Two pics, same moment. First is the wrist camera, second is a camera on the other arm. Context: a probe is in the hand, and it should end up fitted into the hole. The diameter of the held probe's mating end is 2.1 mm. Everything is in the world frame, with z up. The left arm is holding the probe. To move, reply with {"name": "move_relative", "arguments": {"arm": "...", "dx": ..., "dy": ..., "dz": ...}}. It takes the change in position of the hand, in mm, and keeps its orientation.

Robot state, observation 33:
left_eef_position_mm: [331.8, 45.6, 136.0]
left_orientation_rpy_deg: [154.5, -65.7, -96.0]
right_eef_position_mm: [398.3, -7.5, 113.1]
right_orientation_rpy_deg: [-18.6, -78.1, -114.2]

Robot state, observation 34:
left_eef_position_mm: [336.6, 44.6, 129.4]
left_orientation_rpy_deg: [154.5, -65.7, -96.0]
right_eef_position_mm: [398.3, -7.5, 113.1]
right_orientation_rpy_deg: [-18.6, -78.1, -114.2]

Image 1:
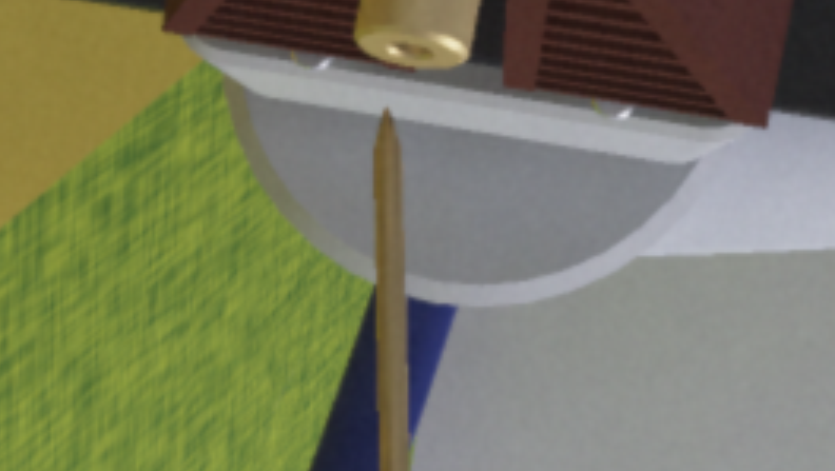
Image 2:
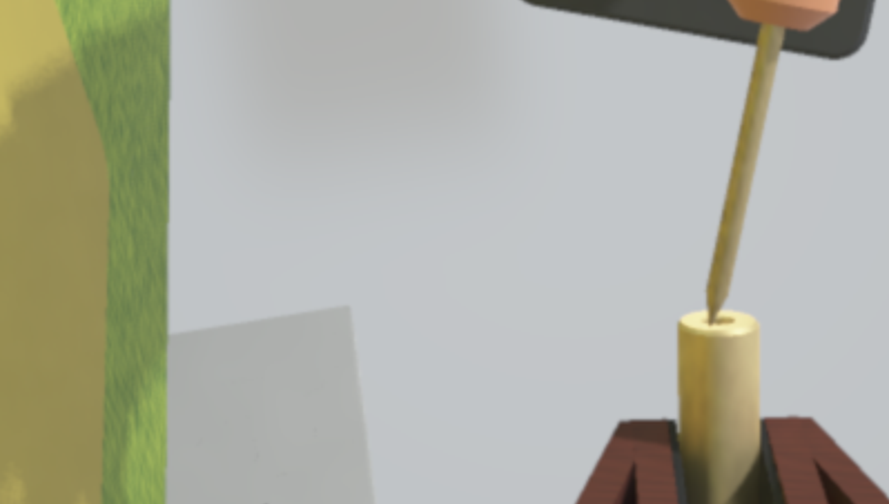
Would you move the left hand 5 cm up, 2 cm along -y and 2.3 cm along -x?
{"name": "move_relative", "arguments": {"arm": "left", "dx": -23.0, "dy": -20.0, "dz": 50.0}}
